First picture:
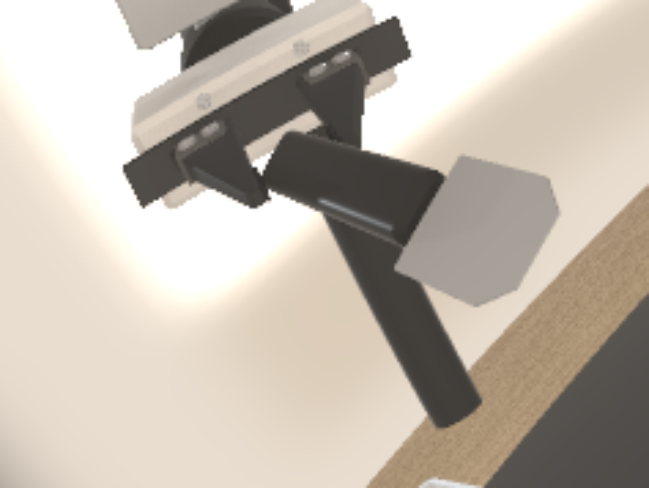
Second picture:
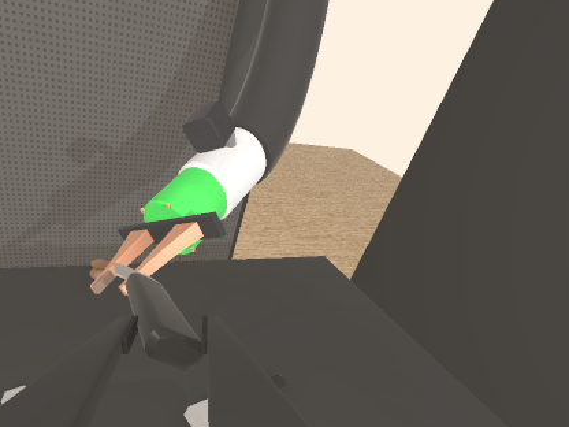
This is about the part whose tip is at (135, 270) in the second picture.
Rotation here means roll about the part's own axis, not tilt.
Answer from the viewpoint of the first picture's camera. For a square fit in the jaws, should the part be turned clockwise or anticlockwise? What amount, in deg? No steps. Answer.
27.7 degrees clockwise
